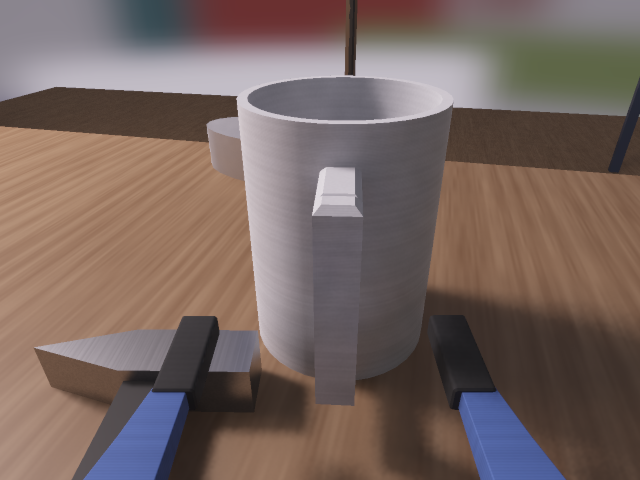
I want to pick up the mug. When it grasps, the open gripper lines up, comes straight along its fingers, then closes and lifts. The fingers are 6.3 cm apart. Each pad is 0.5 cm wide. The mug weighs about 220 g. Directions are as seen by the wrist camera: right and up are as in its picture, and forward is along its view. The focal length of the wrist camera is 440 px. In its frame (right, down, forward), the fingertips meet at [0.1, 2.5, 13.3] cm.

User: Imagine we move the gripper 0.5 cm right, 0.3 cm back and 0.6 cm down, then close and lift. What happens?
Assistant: It's held firmly, and lifts cleanly.

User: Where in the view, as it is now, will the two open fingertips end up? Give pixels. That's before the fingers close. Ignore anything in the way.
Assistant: [232, 346] and [445, 346]

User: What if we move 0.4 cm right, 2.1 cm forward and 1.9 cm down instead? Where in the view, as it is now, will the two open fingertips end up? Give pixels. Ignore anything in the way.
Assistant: [243, 367] and [424, 367]

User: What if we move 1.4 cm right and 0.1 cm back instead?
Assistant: [265, 325] and [476, 325]
